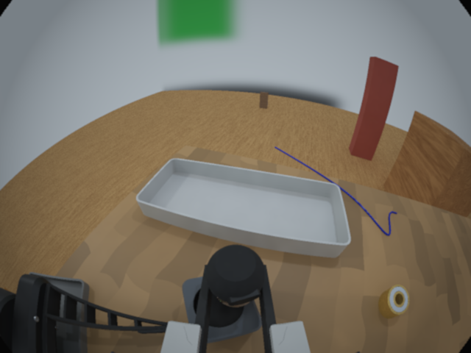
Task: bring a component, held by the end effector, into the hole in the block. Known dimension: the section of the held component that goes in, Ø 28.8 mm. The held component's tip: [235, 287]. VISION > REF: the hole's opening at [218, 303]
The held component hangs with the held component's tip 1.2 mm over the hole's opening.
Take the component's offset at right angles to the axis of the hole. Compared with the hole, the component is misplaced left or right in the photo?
Right

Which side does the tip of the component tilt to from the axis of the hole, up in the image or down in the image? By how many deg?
0.0°

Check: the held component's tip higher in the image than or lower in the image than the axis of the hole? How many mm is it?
12 mm higher

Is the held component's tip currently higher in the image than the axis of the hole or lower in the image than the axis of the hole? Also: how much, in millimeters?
12 mm higher

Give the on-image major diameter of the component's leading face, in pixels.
40

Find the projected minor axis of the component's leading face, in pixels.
36

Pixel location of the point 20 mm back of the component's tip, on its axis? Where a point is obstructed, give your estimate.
[235, 278]

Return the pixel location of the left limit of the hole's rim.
[193, 302]

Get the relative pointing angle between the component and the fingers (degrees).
71.7

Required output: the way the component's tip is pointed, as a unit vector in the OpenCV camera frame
[0.00, 0.79, 0.62]

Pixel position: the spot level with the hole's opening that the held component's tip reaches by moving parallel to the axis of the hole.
[235, 288]

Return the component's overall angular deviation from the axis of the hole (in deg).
0.0
